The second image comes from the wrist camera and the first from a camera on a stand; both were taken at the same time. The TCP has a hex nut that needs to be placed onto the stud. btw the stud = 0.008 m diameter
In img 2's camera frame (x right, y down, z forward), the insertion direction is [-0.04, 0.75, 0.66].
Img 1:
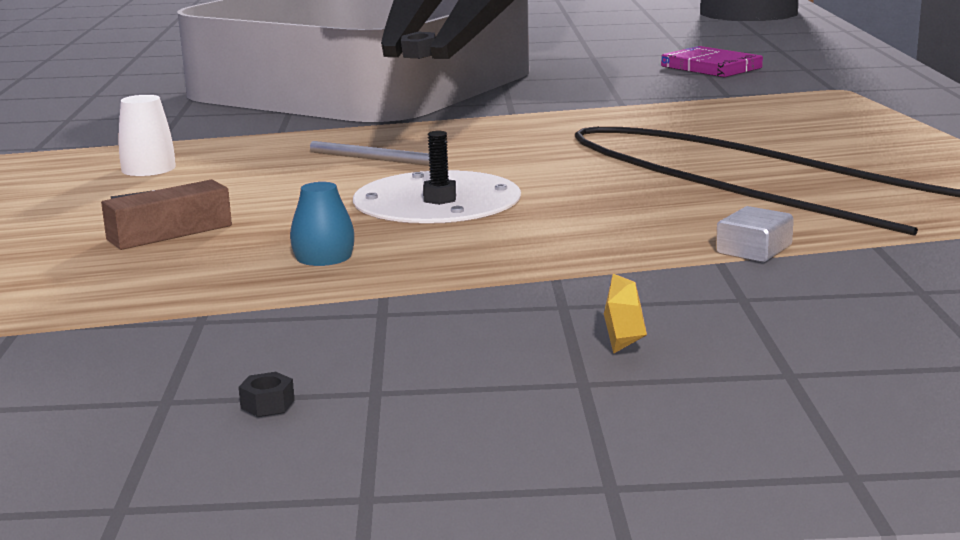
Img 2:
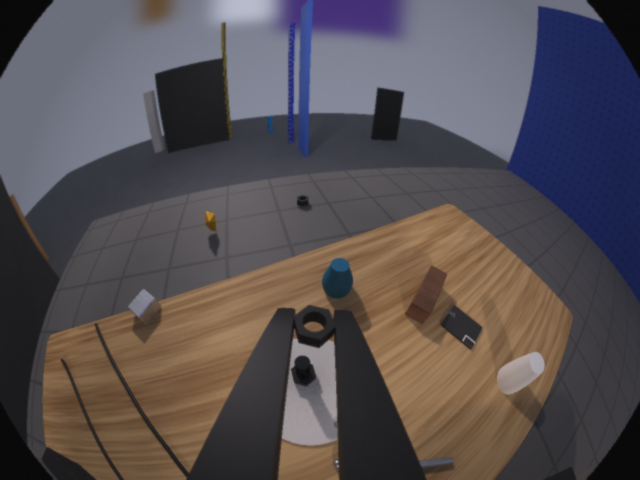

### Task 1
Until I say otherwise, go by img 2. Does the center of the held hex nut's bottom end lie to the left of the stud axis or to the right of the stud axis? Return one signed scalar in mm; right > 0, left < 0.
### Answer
4.9
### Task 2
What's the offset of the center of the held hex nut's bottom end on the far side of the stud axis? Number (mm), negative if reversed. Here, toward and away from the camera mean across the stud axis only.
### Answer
2.2
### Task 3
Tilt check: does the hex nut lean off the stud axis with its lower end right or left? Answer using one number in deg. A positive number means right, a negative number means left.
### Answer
-3
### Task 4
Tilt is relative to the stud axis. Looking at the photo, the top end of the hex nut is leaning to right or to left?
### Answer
right
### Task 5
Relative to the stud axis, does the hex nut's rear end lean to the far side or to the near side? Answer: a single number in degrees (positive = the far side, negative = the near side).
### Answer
5
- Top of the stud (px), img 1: (437,132)
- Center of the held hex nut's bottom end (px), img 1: (420,53)
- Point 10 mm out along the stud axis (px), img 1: (436,108)
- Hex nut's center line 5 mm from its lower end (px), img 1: (418,41)
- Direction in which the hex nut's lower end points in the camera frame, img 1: [0.10, 0.90, 0.42]
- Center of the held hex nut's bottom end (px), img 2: (313,331)
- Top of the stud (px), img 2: (302,362)
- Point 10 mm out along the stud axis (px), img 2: (301,356)
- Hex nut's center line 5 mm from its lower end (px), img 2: (314,324)
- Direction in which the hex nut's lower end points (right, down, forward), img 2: [-0.08, 0.81, 0.58]
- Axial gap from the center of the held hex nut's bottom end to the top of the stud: 31.7 mm
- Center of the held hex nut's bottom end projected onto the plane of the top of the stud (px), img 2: (312,358)
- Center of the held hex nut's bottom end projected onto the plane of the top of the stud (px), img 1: (423,133)
